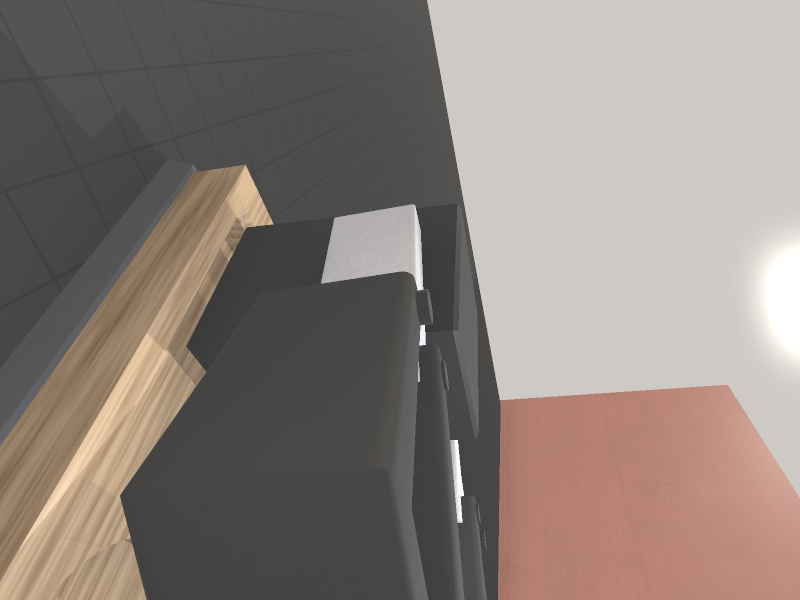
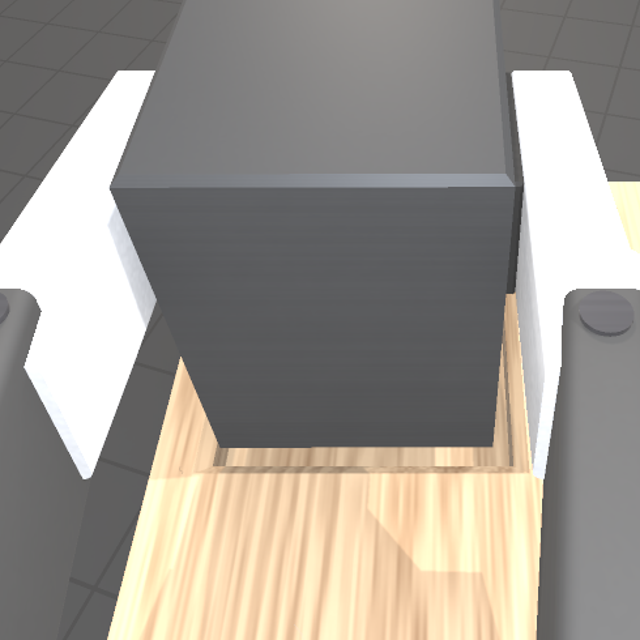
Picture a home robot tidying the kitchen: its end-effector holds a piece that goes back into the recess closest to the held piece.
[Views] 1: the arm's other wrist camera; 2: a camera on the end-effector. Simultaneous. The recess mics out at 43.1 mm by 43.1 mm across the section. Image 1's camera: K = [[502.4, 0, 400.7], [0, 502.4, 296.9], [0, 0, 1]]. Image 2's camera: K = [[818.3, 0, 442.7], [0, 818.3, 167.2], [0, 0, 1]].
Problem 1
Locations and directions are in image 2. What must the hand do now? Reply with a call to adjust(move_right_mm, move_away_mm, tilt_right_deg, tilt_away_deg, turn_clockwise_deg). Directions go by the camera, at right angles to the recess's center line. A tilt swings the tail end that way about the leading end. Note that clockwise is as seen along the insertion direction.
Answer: adjust(1.0, 0.8, 0, 0, 0)
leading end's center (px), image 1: (251, 335)
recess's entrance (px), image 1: (252, 334)
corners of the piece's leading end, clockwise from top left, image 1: (243, 232), (294, 327), (258, 437), (186, 346)
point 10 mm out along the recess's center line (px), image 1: (288, 332)
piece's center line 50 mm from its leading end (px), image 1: (446, 322)
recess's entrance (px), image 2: (371, 330)
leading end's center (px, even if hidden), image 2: (365, 334)
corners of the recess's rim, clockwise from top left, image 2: (258, 227), (499, 227), (514, 459), (209, 459)
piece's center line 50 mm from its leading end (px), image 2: (335, 92)
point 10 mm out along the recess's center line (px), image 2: (367, 293)
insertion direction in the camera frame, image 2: [0.00, 0.70, 0.71]
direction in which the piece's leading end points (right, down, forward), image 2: [0.00, 0.70, 0.71]
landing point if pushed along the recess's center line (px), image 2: (366, 335)
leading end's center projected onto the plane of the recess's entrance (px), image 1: (250, 335)
